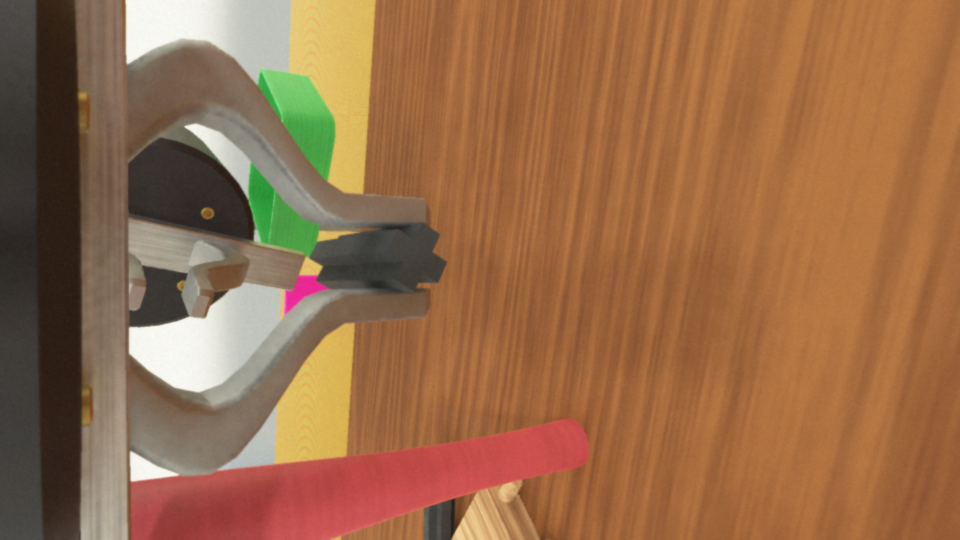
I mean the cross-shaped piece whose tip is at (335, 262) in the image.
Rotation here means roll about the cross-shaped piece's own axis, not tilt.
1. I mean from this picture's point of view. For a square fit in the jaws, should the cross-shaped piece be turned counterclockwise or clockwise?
counterclockwise

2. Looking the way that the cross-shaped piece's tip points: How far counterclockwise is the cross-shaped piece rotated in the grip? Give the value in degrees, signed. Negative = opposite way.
-29.5

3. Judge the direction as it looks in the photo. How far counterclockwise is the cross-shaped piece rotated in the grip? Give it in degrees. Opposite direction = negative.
-29.5
